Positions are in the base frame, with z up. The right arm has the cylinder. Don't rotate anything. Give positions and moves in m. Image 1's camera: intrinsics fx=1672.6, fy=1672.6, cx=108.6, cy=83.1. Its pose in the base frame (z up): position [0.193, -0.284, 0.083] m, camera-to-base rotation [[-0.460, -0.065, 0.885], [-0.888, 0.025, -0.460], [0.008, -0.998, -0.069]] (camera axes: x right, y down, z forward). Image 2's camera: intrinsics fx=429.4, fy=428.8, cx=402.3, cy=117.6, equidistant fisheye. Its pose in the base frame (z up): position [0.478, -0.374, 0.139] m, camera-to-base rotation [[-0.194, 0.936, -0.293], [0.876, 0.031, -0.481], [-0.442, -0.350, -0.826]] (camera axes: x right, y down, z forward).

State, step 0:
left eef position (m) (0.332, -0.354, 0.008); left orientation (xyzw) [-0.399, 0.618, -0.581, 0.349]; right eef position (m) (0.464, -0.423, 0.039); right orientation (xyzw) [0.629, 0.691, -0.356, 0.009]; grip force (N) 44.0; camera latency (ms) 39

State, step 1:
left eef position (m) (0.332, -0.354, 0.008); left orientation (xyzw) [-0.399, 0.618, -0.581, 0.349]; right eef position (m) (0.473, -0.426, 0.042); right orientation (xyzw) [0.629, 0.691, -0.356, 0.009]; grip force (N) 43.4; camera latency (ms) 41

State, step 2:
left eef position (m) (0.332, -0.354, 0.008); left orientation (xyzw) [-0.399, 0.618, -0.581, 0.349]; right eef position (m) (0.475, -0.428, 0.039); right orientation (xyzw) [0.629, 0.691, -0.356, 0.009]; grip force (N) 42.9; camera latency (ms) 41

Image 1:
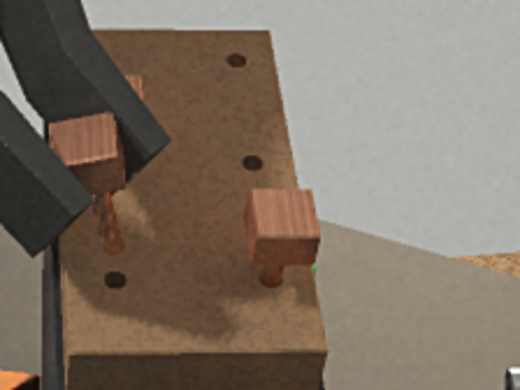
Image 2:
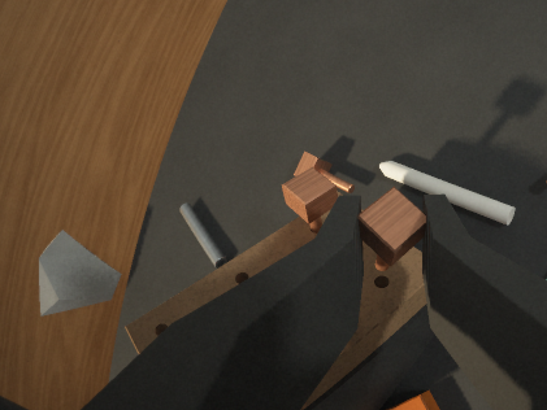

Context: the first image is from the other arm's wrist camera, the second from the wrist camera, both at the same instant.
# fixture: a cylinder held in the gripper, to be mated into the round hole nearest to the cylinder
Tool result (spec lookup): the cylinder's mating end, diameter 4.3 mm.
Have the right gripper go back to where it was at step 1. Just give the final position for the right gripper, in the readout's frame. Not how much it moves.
(0.473, -0.426, 0.042)
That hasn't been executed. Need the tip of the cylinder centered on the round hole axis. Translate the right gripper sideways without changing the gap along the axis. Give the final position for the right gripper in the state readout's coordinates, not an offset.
(0.475, -0.429, 0.039)
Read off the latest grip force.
42.9 N
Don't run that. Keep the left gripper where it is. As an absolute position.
(0.332, -0.354, 0.008)
